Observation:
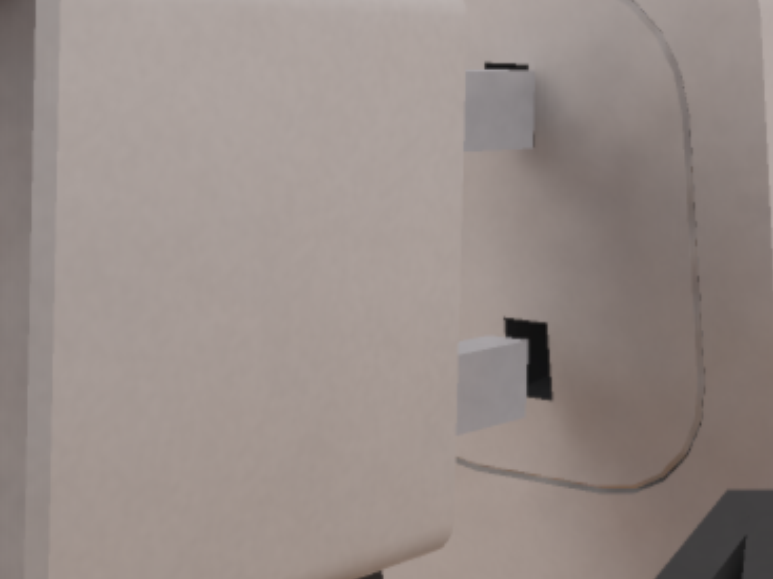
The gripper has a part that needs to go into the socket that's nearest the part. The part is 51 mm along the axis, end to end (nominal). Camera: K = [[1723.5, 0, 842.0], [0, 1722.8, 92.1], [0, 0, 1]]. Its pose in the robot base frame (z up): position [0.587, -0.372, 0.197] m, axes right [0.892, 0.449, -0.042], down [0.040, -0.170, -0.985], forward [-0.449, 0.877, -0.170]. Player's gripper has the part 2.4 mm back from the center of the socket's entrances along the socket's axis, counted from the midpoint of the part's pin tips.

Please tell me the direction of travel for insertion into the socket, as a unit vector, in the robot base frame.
[0.02, 1.00, 0.00]
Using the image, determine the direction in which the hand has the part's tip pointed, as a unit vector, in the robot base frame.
[0.03, 0.99, -0.16]
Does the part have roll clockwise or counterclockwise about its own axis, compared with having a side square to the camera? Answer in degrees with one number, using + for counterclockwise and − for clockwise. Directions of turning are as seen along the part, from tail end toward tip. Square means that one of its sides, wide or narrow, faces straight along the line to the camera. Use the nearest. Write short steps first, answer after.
Across its tip, its midline runs from [510, 413] to [519, 70]
Square to the camera, that would run from [534, 414] to [495, 72]
So it's rolled about 10° clockwise
Final answer: -10
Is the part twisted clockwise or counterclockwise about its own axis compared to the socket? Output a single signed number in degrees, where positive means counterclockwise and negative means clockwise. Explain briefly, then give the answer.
Across its tip, its midline runs from [510, 413] to [519, 70]
Matched to the socket, that would run from [509, 413] to [520, 70]
So it's rolled about 0°
Final answer: 0
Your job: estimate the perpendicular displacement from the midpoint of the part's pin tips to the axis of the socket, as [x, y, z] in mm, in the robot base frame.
[-1.5, 0.0, 0.0]
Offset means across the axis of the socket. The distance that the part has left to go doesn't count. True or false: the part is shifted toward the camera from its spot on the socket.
True
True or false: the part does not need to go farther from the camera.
False
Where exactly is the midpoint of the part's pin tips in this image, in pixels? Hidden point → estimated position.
[514, 242]
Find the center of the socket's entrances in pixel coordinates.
[518, 233]
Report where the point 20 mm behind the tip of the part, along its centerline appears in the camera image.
[337, 264]
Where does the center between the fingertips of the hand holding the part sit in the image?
[295, 246]
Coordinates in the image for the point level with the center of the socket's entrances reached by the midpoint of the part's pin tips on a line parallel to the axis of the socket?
[532, 235]
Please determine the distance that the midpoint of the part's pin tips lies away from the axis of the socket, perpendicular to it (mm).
1.5
